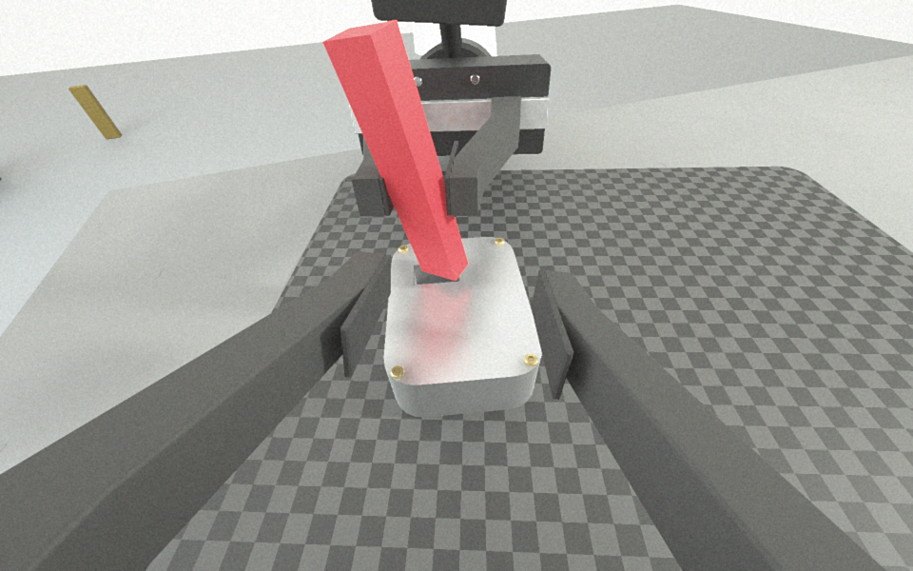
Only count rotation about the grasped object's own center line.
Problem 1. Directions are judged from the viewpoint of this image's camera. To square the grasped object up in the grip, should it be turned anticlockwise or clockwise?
Anticlockwise
